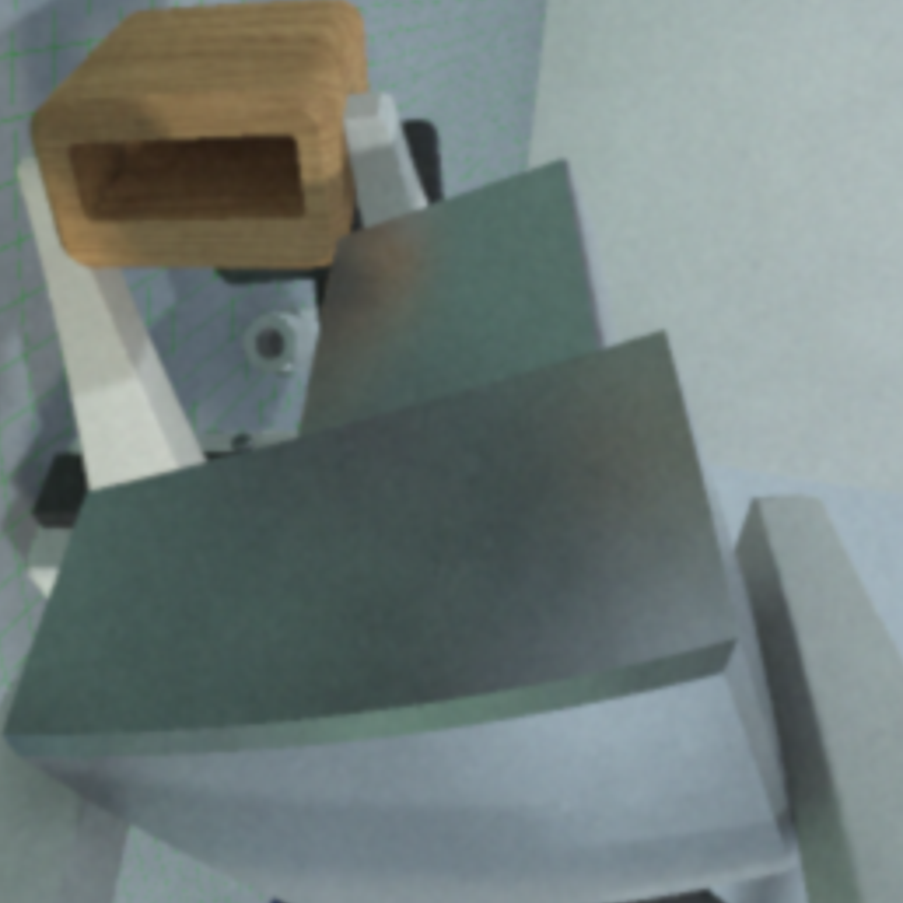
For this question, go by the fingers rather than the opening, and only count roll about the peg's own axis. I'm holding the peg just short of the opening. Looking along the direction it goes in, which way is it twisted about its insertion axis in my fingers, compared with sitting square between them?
Counterclockwise
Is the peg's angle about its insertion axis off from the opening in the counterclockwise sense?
Yes.
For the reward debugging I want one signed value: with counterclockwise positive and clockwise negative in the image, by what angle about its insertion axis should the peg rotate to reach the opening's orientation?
-22°
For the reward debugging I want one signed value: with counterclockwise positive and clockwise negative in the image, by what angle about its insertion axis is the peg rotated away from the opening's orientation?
22°
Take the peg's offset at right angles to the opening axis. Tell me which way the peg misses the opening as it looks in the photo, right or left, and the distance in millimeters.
Right, 36 millimeters
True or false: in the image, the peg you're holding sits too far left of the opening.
False
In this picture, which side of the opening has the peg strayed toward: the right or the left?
It has strayed toward the right.
